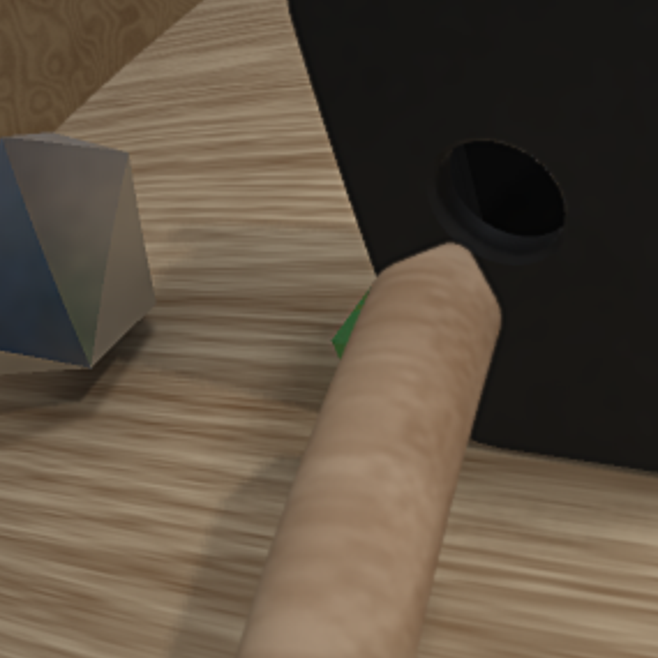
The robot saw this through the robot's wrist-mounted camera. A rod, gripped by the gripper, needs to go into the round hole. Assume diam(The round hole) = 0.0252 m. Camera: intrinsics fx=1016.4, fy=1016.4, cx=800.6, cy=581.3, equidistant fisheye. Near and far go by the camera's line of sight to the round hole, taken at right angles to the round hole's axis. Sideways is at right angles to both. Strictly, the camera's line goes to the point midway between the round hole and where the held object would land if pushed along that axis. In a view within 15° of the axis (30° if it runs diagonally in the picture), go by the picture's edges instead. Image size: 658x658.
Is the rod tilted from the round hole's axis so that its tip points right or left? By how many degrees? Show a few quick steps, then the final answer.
Tip at (453, 260)
50 mm back along its center line: (370, 502)
If it were straight, that would be at (303, 497)
The difference has a component of 59.7 px right
At about 7.34 px/mm, that's 59.7 / 7.34 = 8.1 mm
Its tail end leans asin(8.1 / 50) = 9° that way, so its tip points left
So: left, 9°

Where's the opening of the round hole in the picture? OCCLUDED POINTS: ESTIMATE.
(496, 204)

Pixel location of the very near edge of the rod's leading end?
(462, 246)

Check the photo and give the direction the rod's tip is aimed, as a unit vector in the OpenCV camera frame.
[0.00, -0.83, 0.56]

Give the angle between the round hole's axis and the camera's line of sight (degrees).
44°

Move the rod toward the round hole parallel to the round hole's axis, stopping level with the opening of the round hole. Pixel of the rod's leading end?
(496, 199)

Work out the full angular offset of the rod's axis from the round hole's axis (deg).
12°
